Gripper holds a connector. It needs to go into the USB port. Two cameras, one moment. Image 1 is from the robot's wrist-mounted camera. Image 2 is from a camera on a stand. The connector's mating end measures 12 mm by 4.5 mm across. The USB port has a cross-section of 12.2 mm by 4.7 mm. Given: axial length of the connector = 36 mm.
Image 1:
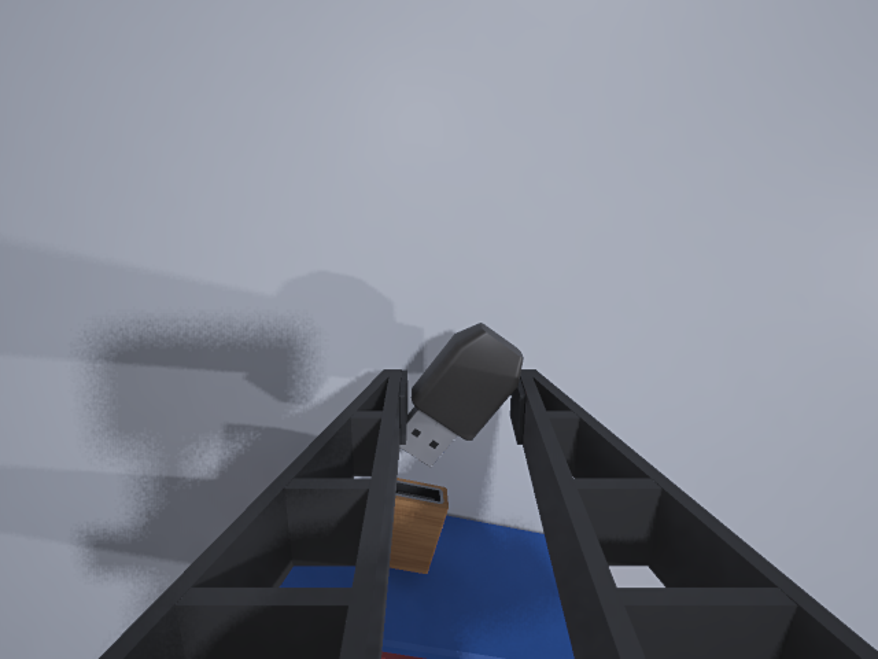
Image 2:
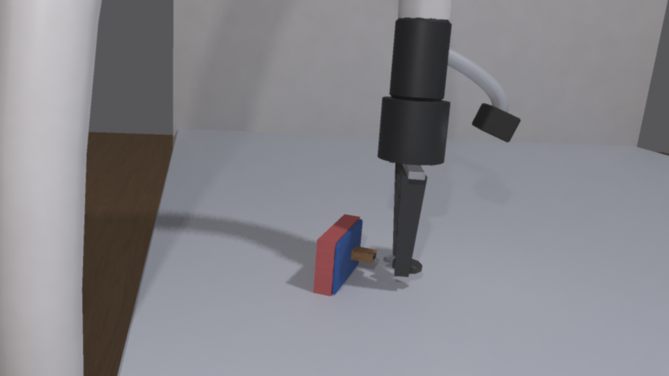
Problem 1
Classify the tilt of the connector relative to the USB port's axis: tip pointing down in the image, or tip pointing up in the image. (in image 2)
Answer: Up
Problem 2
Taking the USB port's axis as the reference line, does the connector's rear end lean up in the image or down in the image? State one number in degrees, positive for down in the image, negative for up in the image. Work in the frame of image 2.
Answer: 8.8
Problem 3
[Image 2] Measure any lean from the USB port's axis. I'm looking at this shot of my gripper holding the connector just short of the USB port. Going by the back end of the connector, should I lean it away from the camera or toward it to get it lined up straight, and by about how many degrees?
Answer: Away from the camera, 20.2°
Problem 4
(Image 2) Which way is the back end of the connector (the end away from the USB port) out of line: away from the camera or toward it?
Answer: Toward it
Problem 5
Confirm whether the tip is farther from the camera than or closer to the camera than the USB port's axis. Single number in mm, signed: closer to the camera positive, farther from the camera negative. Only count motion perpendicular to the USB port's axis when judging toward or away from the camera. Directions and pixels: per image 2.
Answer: -4.0
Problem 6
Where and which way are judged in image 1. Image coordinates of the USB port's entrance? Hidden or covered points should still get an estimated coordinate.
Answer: (416, 491)
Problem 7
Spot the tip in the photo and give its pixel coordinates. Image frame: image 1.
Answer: (411, 450)
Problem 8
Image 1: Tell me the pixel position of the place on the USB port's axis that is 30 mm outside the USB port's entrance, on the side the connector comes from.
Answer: (447, 388)
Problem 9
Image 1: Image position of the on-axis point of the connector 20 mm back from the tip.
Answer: (460, 390)
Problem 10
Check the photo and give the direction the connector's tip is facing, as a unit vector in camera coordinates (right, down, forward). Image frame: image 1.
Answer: [-0.60, 0.77, 0.24]
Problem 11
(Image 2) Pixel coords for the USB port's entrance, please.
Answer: (374, 256)
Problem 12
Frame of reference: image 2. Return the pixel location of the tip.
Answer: (386, 257)
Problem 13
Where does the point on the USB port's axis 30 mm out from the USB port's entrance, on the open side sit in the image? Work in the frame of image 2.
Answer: (405, 262)
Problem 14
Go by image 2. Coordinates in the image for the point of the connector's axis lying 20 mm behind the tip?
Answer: (404, 264)
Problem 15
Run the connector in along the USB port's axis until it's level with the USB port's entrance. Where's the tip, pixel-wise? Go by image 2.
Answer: (375, 255)
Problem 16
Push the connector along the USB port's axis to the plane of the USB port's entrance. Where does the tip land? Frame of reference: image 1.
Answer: (400, 487)
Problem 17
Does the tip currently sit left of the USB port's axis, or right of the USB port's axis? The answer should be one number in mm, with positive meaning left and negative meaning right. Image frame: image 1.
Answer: 4.2
